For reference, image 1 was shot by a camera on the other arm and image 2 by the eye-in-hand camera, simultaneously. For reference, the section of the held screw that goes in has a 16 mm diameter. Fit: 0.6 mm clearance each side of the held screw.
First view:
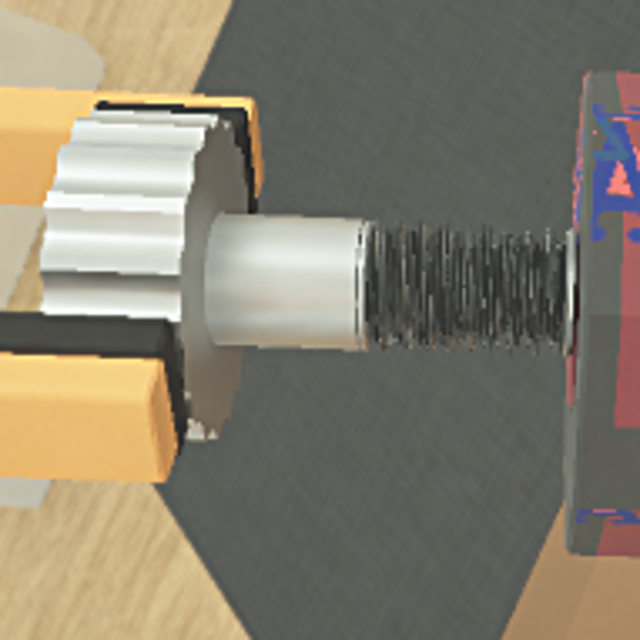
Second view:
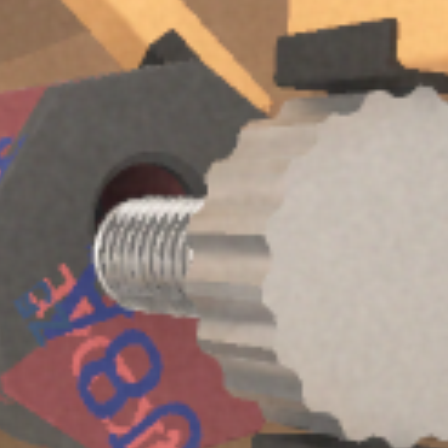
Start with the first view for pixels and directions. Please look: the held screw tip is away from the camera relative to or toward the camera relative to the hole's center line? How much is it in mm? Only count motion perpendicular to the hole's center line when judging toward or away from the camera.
away, 2.2 mm
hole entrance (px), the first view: x=575, y=327
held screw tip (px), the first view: x=575, y=293
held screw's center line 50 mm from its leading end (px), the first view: x=153, y=276
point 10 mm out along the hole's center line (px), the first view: x=490, y=324
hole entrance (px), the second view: x=153, y=223
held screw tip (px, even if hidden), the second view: x=140, y=253
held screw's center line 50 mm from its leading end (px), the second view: x=372, y=266
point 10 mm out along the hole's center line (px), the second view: x=192, y=224
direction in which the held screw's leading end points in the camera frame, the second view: [-0.45, -0.06, 0.89]
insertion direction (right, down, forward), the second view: [-0.45, -0.06, 0.89]
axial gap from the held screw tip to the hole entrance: 0.2 mm
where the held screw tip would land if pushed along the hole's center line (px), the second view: x=140, y=253
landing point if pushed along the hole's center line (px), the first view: x=576, y=293
